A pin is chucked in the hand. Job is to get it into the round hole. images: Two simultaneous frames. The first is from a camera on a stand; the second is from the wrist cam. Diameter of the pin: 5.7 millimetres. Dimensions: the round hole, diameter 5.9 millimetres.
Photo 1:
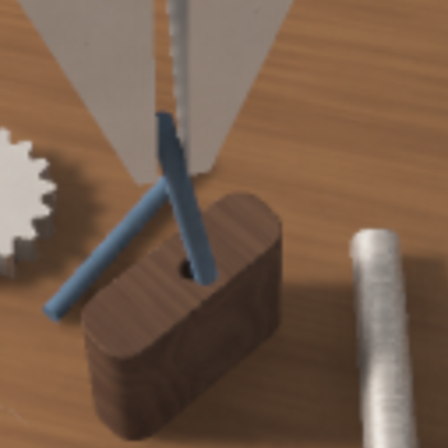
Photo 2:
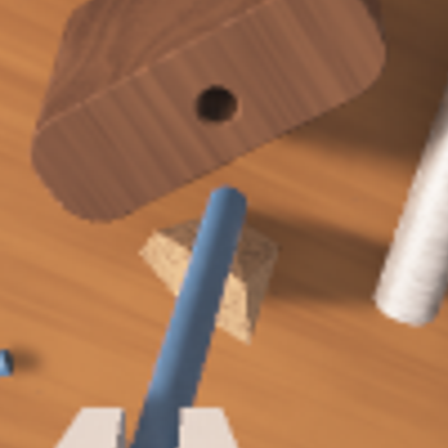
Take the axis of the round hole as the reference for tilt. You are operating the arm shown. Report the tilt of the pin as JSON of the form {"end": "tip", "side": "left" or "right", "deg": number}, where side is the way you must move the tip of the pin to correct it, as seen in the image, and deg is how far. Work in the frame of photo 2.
{"end": "tip", "side": "left", "deg": 8}
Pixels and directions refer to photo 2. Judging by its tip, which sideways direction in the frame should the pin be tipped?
Left
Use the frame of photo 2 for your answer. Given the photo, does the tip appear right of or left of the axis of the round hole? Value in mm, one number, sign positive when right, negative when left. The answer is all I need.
2.2
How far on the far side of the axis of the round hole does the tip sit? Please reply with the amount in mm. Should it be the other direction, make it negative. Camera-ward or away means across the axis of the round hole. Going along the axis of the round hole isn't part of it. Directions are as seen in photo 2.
9.6
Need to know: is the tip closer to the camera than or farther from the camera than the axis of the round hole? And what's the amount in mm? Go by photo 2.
9.6 mm farther
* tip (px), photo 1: (206, 274)
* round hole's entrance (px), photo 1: (192, 268)
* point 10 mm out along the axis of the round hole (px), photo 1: (191, 246)
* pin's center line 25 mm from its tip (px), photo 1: (189, 220)
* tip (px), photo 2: (228, 203)
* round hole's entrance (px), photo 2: (218, 107)
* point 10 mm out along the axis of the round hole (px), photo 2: (216, 139)
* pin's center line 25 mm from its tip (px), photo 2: (199, 301)
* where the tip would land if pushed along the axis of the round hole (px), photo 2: (229, 163)
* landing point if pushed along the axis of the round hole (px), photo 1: (207, 300)
